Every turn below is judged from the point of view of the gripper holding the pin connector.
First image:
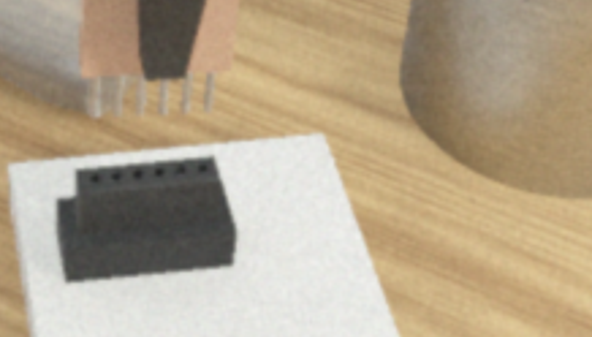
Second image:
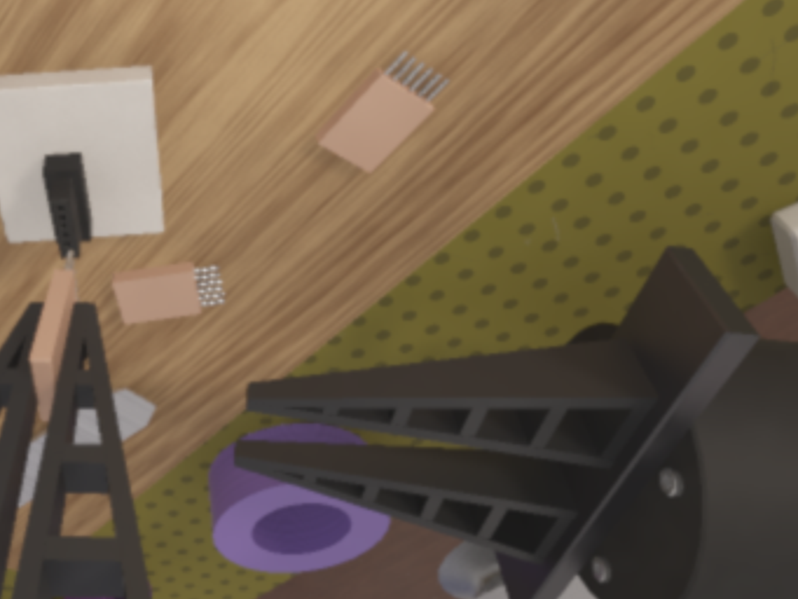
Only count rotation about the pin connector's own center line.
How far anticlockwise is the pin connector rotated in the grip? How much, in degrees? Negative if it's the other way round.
0
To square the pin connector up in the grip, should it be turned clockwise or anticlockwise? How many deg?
0 degrees
